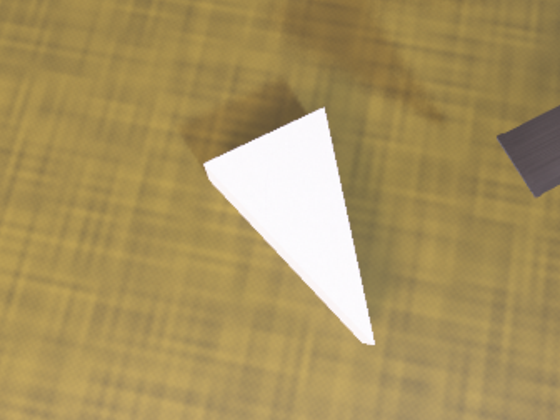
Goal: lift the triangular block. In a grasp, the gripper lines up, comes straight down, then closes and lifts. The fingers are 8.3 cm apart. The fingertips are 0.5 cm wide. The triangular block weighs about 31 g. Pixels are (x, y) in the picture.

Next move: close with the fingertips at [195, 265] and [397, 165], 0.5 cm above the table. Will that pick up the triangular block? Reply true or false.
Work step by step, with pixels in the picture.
Way in: clear.
The fingers overlap it by 1.4 cm from their tips.
Width at the pads: 3.1 cm
Once gripped, the pads press on it about 15° from head-on.
Weight: about 31 g
Center of mass: [296, 207], 0.2 cm horizontally from the middle of where it's gripped
The pads can hold that.
Answer: true
